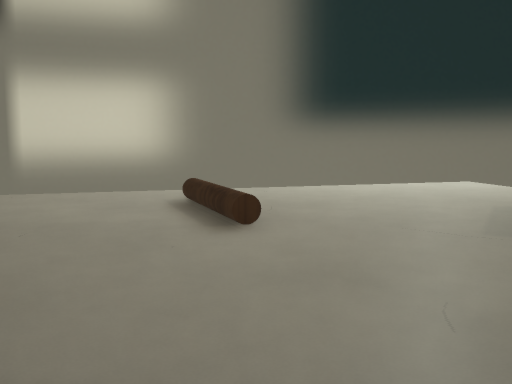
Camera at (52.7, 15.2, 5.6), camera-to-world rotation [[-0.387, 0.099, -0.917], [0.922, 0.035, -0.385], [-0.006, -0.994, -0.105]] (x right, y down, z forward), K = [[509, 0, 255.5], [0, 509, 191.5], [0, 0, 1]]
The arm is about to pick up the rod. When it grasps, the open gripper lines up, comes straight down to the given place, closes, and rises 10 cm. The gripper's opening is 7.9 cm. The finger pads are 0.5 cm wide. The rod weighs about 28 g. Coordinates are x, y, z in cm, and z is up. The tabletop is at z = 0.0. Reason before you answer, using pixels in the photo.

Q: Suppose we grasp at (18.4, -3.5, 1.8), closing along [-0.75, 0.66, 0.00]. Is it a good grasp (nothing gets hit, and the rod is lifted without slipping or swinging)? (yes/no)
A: Open fingertips: (153, 191) and (250, 186)
Their height above the table: 1.8 cm
Way in: clear.
The fingers overlap it by 0.2 cm from their tips.
They meet a corner or a slope.
That's too steep for friction to hold.
Answer: no
